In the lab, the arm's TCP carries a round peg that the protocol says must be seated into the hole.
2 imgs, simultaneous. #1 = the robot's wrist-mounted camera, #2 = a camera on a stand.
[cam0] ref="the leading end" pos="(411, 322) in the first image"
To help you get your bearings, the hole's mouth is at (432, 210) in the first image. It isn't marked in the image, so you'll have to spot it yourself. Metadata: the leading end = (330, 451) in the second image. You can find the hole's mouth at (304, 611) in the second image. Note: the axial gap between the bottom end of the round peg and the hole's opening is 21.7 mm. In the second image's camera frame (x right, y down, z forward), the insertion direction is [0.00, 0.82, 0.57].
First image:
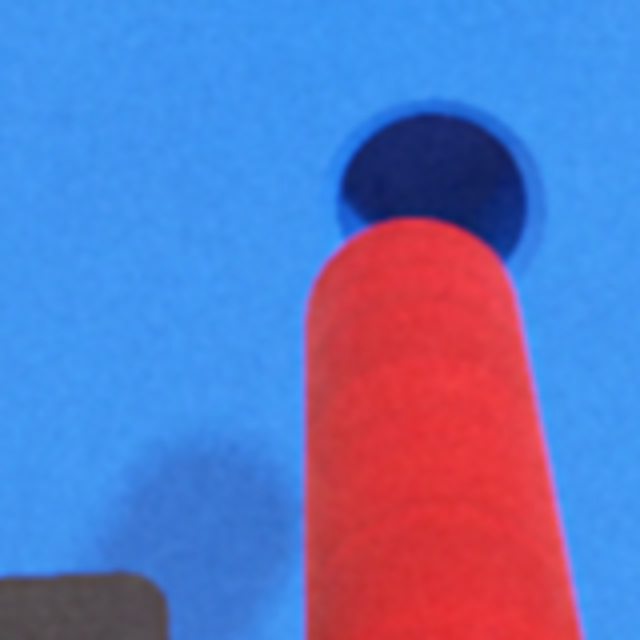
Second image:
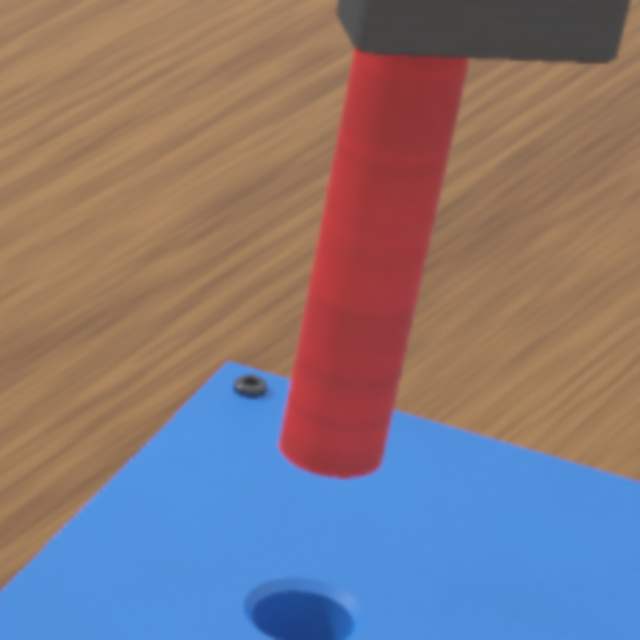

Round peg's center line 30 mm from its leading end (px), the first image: (436, 576)
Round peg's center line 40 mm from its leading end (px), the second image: (403, 97)
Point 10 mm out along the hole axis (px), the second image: (314, 535)
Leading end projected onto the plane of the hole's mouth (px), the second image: (306, 620)
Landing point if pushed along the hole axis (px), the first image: (403, 210)
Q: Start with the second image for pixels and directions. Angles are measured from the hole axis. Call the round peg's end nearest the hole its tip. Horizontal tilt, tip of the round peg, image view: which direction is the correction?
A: Right
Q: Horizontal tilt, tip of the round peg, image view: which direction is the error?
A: Left
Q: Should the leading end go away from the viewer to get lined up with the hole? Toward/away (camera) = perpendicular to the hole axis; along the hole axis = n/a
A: Yes
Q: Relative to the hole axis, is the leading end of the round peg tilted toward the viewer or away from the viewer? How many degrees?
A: Toward, 1 degree
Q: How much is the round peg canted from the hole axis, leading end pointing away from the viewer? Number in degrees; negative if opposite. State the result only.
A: -1
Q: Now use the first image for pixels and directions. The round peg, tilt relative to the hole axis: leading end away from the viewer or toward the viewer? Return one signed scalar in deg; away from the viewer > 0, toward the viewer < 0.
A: -3
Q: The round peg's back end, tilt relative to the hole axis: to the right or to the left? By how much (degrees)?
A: 0 degrees
